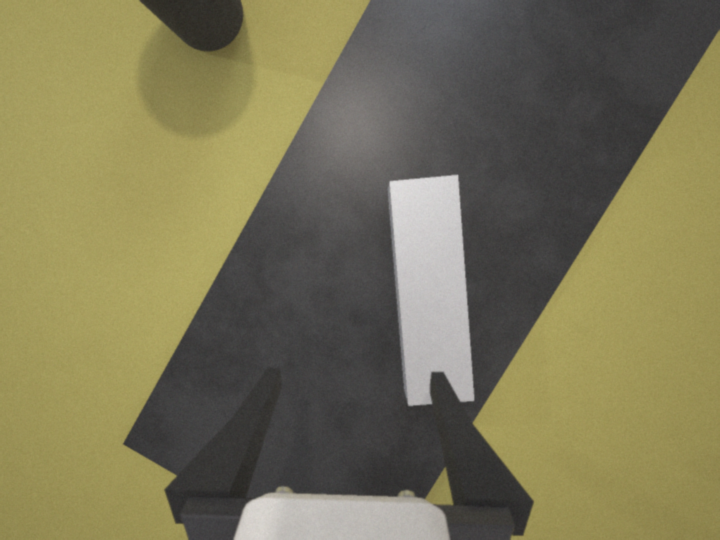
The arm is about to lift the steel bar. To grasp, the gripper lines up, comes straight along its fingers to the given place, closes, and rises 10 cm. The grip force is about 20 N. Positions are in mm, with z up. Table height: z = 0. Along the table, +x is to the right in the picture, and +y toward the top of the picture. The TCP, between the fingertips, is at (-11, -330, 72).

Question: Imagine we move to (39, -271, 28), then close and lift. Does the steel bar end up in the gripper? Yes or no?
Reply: No

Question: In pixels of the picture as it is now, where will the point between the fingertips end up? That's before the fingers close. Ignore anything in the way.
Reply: (442, 253)

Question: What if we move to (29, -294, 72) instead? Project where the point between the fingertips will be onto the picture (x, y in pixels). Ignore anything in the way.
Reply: (440, 304)
